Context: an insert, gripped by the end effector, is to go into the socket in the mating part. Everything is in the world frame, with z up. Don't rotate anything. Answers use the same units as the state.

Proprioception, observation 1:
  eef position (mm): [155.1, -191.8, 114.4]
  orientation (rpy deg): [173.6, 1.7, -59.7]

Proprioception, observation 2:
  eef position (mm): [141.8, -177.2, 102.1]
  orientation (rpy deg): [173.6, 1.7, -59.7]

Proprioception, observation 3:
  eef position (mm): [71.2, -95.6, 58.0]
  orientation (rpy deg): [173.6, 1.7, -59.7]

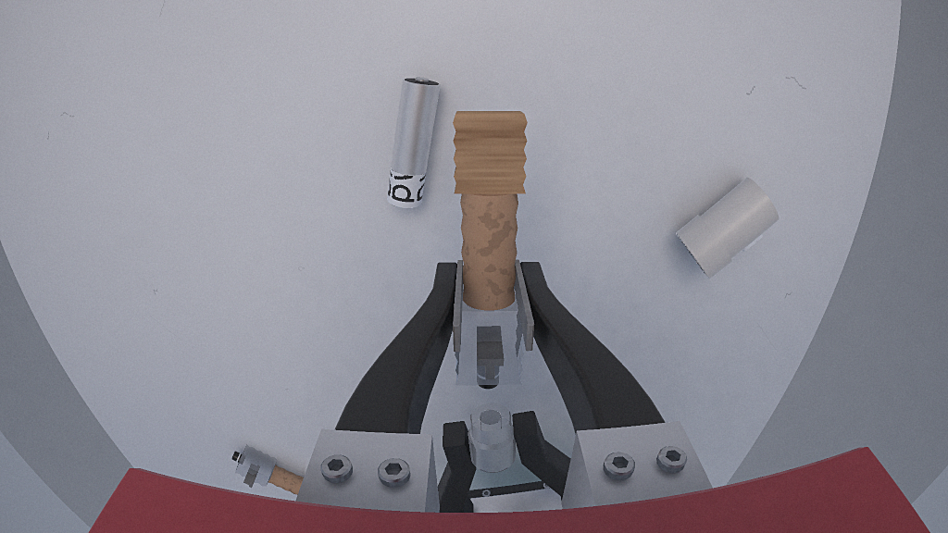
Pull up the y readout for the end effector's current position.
-95.6 mm
